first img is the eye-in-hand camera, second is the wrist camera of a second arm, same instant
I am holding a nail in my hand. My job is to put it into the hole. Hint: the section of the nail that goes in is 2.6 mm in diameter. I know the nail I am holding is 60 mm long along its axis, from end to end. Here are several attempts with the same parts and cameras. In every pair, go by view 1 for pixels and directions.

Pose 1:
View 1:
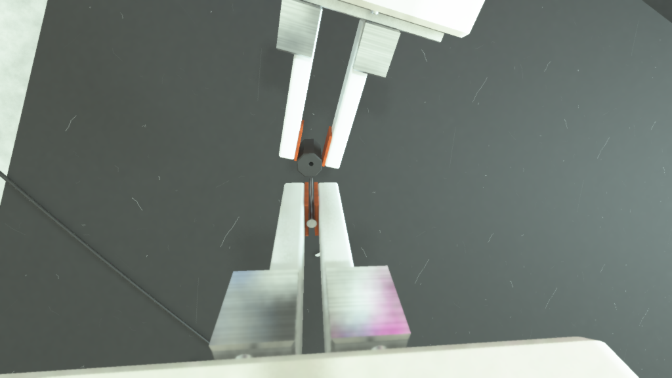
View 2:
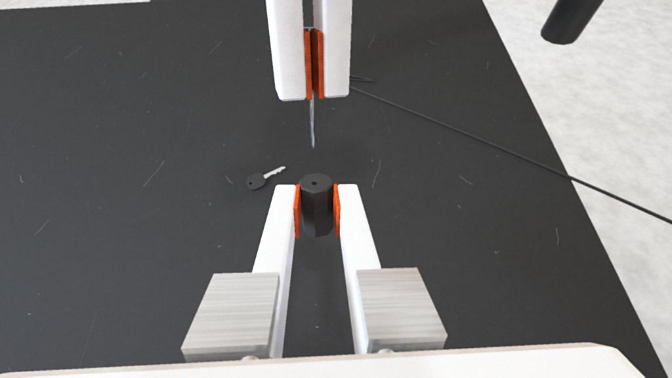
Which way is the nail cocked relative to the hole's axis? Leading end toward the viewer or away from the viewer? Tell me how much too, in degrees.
0°
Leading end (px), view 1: (311, 176)

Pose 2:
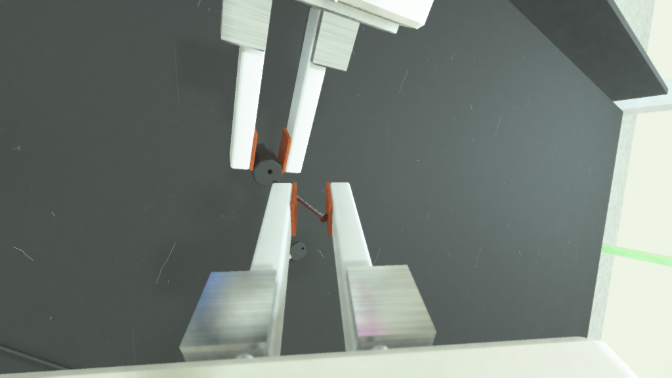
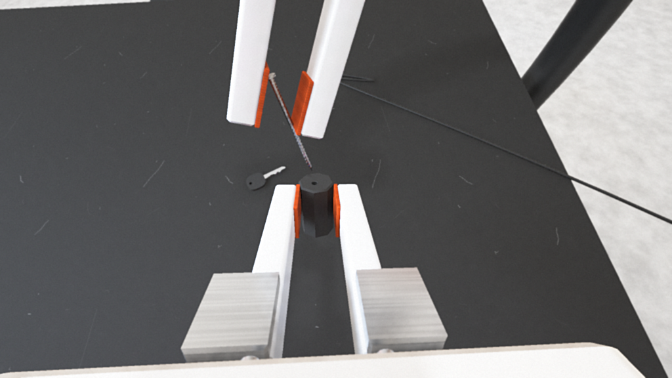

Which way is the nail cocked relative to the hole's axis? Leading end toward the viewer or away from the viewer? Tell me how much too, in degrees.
Toward, 6°
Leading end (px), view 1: (273, 180)
